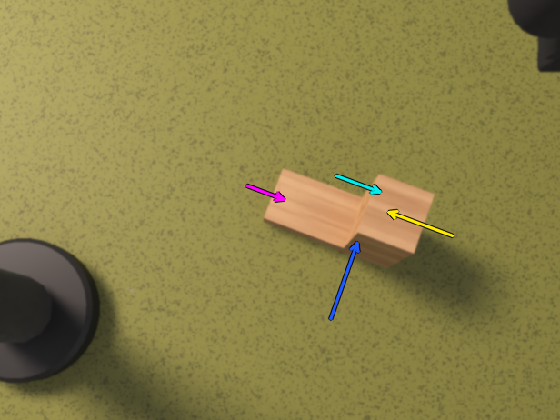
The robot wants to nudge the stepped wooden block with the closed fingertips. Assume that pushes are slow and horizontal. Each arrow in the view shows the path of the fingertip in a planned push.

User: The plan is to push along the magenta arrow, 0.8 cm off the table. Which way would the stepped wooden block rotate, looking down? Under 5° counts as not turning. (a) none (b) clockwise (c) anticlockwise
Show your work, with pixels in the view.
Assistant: The push goes from (247, 185) to (283, 199).
In the view, it goes mostly right.
The center of mass is at (364, 221). Projected to the push's height, it's at (359, 227).
The push's line passes through the center of mass.
Pushing right, through the center of mass, slides it with almost no turn.
Answer: a
